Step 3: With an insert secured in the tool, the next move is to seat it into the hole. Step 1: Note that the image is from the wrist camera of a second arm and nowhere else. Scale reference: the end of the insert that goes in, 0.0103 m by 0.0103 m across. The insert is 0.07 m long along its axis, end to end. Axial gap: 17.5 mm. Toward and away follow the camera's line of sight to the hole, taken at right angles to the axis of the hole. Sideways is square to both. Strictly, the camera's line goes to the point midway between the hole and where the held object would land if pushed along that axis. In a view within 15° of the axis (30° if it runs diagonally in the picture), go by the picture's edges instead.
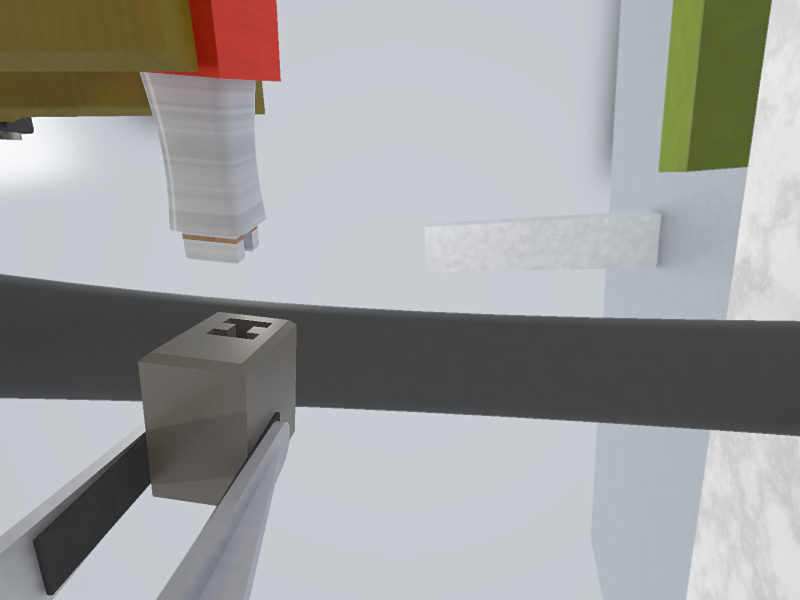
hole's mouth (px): (240, 328)
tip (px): (224, 252)
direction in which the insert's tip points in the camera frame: [-0.07, 0.88, 0.46]
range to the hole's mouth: 9.8 cm
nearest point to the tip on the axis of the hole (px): (238, 250)
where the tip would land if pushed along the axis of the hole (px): (227, 332)
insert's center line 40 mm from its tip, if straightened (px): (216, 27)

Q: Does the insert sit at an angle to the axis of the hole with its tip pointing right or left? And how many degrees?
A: right, 4.6 deg

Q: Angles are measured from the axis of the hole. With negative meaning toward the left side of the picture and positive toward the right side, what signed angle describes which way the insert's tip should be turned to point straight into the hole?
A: -4.6°

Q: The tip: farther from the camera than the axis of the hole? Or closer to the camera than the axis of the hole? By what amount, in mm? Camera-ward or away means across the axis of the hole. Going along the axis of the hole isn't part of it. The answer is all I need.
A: closer, 2 mm

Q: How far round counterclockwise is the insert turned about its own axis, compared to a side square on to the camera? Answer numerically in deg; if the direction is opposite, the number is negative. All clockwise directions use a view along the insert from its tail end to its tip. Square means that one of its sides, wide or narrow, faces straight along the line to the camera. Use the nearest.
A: -27.7

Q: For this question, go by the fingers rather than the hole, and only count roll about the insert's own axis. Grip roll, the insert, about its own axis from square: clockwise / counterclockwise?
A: clockwise

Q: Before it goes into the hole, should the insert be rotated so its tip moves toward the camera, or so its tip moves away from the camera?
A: It should be rotated so its tip moves toward the camera.

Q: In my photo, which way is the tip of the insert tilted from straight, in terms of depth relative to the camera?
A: Away from the camera
